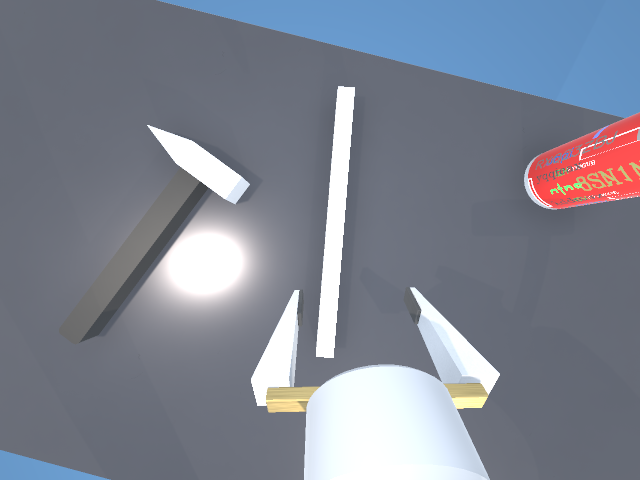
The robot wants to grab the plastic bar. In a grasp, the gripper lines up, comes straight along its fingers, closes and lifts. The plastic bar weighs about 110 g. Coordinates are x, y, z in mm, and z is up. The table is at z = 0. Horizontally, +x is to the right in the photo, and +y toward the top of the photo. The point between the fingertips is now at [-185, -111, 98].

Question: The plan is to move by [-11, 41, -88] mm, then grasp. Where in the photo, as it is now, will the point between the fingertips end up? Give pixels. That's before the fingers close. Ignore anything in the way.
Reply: [331, 239]

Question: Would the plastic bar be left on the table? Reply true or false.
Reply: false

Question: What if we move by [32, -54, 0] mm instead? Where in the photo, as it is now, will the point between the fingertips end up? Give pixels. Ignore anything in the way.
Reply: [399, 373]

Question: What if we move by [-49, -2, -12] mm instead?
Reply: [286, 293]

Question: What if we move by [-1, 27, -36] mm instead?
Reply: [347, 254]

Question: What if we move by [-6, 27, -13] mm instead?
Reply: [343, 255]
